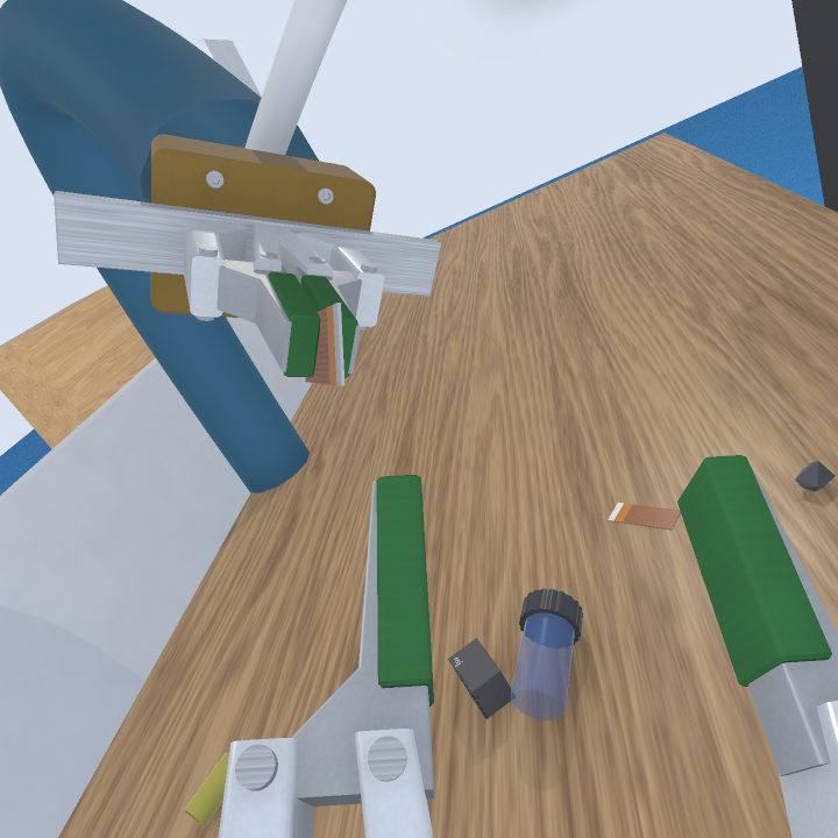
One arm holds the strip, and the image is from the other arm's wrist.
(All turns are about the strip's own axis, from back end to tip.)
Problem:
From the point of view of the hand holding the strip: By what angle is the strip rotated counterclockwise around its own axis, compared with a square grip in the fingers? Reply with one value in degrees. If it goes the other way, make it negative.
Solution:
-4

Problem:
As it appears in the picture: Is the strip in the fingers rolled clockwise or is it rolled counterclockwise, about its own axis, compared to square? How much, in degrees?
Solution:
Counterclockwise, 4°

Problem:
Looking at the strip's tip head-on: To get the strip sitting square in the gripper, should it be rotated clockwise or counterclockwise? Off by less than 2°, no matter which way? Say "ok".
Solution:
Clockwise
